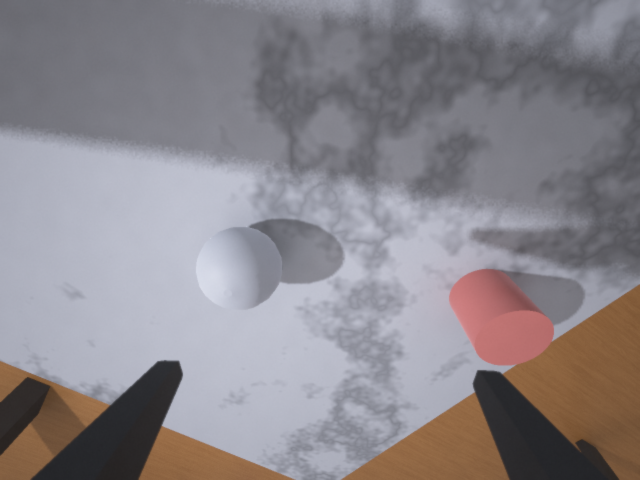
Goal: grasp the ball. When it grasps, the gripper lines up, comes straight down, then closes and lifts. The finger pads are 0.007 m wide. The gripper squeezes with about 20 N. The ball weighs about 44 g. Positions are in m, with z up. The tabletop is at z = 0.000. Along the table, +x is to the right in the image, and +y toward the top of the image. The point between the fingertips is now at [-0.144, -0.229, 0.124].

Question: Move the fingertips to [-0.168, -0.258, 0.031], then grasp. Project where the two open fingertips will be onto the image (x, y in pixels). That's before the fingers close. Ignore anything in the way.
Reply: [220, 273] and [356, 277]

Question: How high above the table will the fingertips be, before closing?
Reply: 0.031 m

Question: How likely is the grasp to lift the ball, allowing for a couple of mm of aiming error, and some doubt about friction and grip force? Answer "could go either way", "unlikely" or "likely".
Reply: unlikely

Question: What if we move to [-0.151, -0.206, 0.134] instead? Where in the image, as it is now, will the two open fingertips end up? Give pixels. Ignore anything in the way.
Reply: [104, 332] and [484, 343]

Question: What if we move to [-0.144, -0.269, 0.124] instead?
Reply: [205, 445] and [447, 455]

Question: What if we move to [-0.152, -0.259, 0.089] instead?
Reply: [213, 349] and [404, 354]

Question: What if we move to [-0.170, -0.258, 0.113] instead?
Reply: [142, 395] and [369, 403]

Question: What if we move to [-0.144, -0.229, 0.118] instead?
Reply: [188, 353] and [467, 361]

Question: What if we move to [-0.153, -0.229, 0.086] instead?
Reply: [202, 288] and [410, 293]
